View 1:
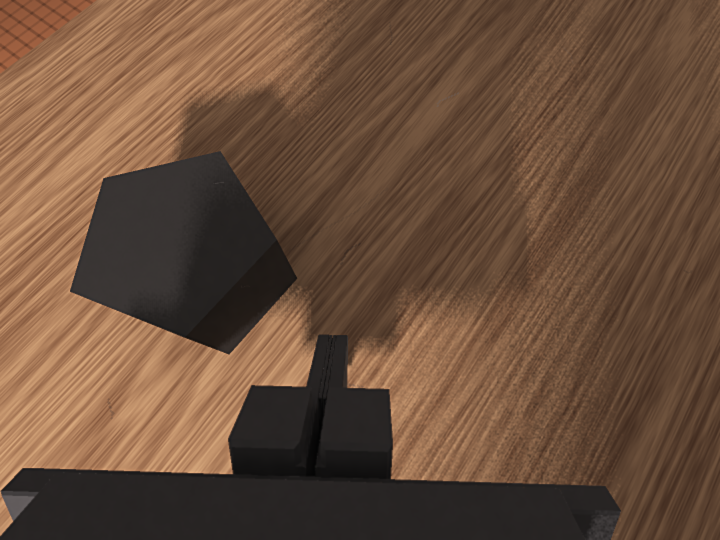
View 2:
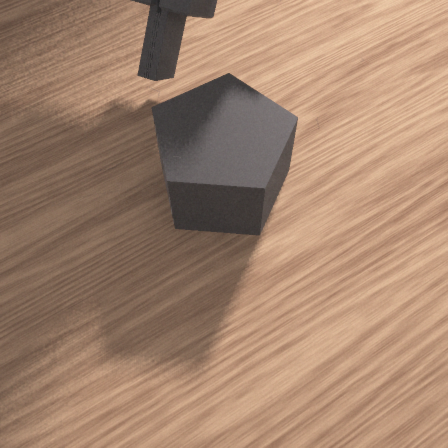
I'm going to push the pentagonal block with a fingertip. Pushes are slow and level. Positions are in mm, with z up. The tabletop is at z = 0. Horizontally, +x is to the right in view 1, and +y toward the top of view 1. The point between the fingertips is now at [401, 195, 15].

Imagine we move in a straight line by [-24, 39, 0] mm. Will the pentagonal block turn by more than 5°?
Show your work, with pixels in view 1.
The push goes from [333, 367] to [267, 253].
In view 1, it goes mostly up.
The center of mass is at [196, 257]. Projected to the push's height, it's at [200, 261].
The push's line passes right of the center of mass.
Pushing up, right of the center of mass, turns it counterclockwise.
Answer: Yes

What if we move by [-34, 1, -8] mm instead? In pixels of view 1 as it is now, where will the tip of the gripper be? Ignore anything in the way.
[234, 366]
